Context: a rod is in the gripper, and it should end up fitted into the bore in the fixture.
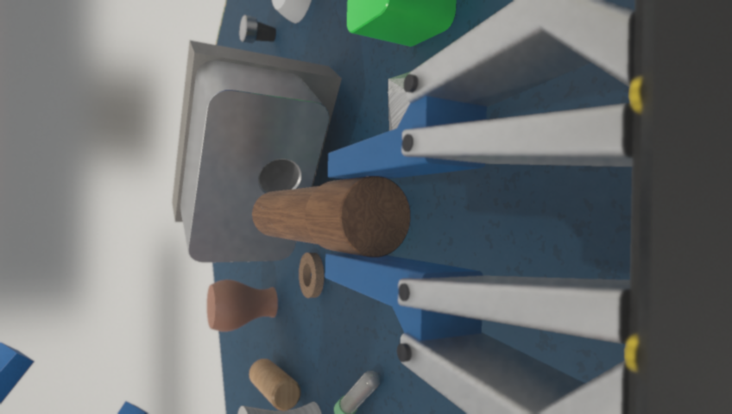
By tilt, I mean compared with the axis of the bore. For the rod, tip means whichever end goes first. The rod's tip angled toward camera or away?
away
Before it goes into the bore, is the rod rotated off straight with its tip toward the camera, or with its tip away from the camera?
It's rotated with its tip away from the camera.
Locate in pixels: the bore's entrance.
(279, 178)
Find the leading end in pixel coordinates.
(273, 214)
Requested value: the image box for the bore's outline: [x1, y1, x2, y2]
[259, 160, 299, 195]
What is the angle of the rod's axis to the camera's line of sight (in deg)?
17.3 degrees
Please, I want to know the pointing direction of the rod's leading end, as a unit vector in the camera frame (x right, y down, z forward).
[-0.47, 0.00, 0.88]
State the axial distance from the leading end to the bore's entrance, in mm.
33.4 mm
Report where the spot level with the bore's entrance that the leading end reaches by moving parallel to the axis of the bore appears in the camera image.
(259, 183)
